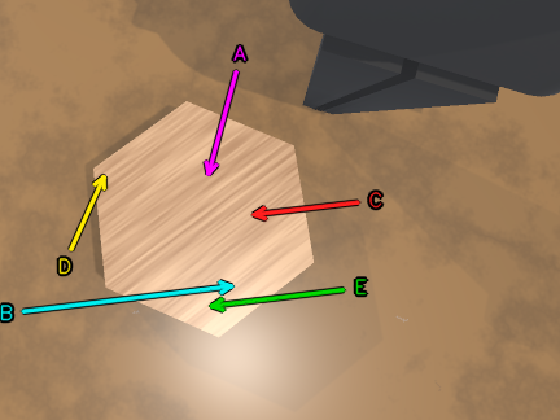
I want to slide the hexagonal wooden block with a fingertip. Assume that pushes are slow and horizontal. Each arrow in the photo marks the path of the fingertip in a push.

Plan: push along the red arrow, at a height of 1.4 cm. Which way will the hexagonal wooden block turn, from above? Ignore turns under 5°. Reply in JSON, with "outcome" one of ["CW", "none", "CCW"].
{"outcome": "none"}
